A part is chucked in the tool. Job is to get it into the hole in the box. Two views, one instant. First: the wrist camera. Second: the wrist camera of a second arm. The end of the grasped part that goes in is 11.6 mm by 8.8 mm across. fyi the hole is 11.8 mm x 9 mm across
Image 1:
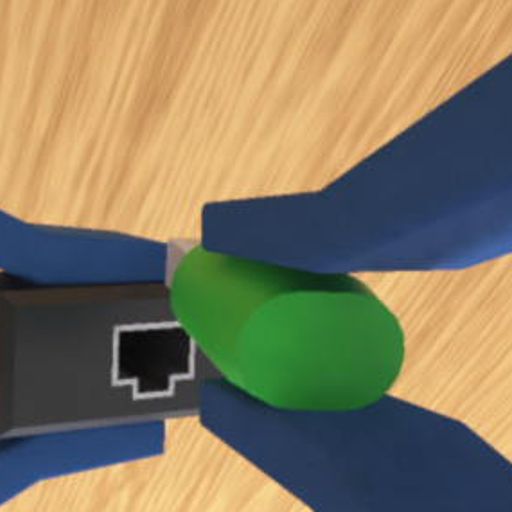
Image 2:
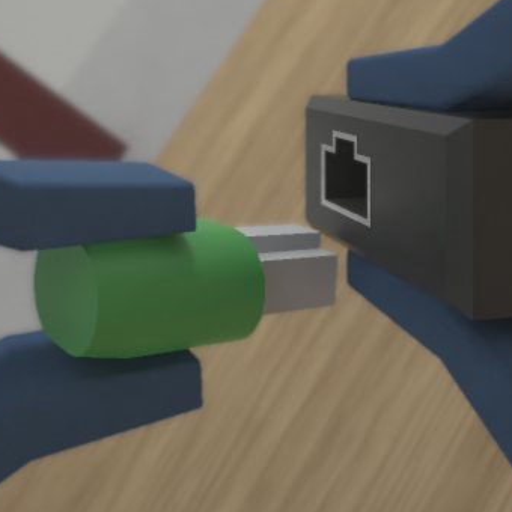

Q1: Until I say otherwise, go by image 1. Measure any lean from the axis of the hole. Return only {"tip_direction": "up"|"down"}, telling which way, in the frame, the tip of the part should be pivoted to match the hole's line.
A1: {"tip_direction": "down"}

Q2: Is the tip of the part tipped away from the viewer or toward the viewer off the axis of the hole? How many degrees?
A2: away, 18°

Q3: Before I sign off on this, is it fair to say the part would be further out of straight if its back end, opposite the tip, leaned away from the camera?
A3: No

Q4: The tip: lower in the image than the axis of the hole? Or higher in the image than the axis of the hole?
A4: higher

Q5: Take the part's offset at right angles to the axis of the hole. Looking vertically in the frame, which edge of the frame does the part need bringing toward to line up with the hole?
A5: The bottom edge

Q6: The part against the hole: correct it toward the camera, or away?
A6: toward the camera

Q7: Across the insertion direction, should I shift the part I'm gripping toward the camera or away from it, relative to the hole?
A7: I should shift it toward the camera.
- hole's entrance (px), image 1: (154, 352)
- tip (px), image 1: (207, 261)
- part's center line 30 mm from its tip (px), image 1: (292, 329)
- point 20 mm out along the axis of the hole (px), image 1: (251, 393)
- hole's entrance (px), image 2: (344, 182)
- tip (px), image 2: (306, 268)
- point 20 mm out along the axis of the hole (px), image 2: (195, 188)
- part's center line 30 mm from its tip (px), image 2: (117, 285)
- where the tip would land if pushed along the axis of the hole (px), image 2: (321, 267)
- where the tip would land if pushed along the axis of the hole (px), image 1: (197, 259)

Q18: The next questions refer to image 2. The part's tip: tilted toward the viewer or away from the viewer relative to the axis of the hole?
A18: away

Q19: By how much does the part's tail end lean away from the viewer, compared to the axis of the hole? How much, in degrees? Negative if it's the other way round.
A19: -21
